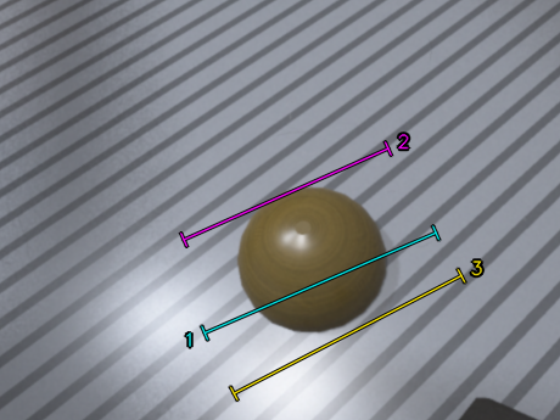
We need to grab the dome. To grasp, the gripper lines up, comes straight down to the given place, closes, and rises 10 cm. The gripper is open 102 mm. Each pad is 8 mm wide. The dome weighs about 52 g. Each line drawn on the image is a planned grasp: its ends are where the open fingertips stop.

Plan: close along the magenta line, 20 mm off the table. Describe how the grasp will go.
It slips out as the fingers close.
